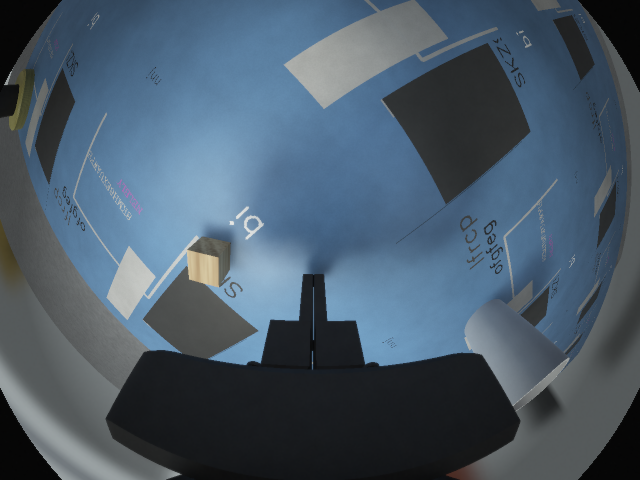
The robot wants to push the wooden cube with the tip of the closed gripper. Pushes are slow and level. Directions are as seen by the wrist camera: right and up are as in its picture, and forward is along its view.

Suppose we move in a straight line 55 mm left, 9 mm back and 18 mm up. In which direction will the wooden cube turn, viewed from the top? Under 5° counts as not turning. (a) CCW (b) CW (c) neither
a

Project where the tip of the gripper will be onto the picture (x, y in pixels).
(221, 251)

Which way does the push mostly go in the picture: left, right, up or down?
left

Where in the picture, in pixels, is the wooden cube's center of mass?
(209, 260)
